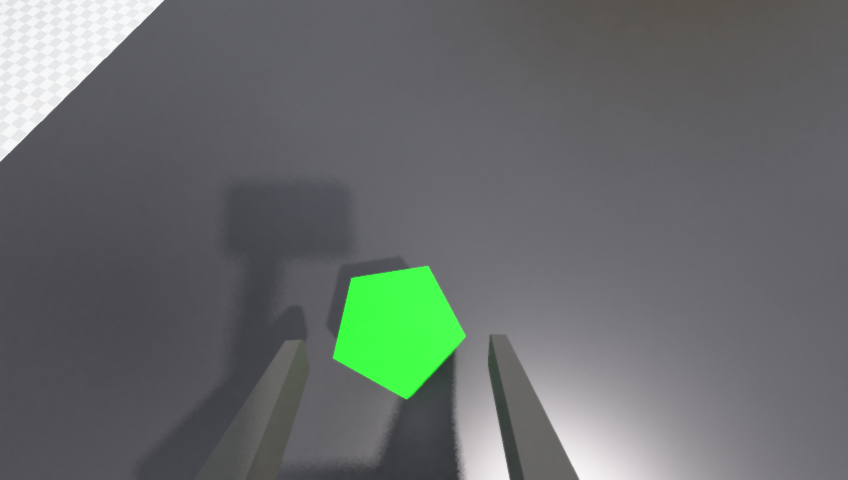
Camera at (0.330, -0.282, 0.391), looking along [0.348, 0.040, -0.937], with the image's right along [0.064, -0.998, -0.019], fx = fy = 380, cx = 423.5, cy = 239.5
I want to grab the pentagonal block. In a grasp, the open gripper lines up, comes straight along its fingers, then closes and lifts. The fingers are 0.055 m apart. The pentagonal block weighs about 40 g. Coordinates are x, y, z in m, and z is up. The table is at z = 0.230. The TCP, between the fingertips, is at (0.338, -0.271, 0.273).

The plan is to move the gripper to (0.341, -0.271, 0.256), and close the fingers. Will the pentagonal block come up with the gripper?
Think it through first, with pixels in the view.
Open fingertips: (322, 345) and (481, 341)
Their height above the table: 0.026 m
Way in: clear.
The fingers overlap it by 0.021 m from their tips.
Width at the pads: 0.041 m
Once gripped, the pads press on it head-on.
Weight: about 40 g
Center of mass: (401, 332)
The pads can hold that.
Answer: Yes.
